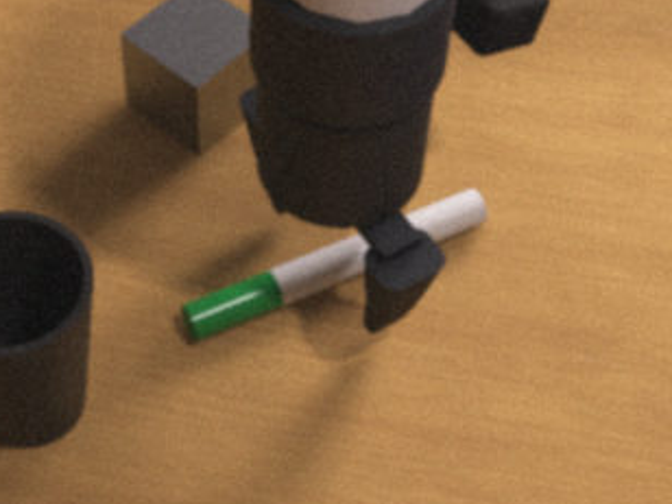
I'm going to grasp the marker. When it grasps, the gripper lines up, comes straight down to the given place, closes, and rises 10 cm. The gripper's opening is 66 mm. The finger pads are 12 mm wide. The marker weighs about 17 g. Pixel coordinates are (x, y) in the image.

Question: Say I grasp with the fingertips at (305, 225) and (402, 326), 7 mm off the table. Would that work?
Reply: Yes.
